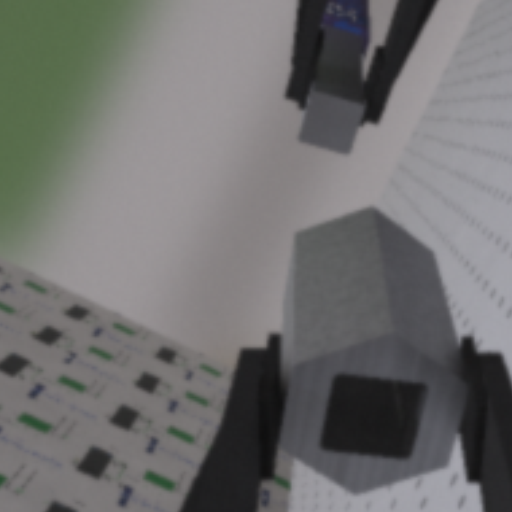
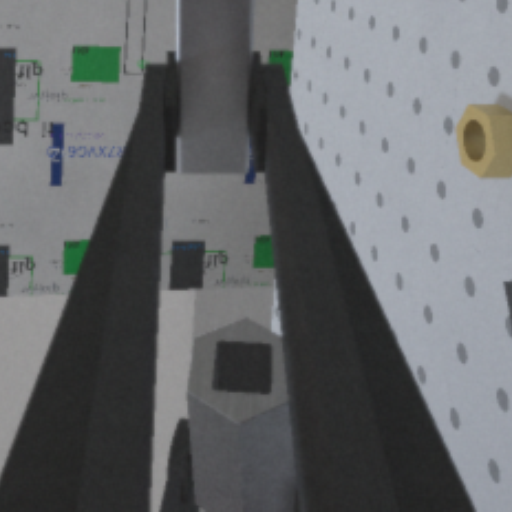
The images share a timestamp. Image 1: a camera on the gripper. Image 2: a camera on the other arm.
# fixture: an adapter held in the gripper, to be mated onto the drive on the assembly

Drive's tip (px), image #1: (331, 123)
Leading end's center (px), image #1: (357, 276)
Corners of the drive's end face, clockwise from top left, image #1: (311, 90), (365, 105), (349, 156), (296, 141)
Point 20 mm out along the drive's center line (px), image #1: (328, 154)
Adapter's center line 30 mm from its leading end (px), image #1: (368, 377)
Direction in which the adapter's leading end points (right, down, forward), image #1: [-0.04, -0.46, 0.89]
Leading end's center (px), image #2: (243, 366)
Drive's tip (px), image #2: (212, 151)
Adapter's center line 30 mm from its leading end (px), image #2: (246, 453)
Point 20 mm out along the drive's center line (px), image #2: (211, 235)
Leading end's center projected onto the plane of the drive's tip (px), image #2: (251, 137)
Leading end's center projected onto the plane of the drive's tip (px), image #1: (357, 150)

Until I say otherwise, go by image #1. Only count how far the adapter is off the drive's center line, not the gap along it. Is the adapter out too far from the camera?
Yes

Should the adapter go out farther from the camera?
No

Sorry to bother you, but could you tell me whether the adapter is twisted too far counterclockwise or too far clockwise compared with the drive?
Counterclockwise

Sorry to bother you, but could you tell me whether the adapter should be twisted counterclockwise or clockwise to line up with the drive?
Clockwise

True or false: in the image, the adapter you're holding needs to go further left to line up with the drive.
True

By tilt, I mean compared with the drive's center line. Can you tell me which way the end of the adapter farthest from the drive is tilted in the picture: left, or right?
Right

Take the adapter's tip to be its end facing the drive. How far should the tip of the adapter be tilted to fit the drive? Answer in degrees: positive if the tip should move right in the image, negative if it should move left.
+3°
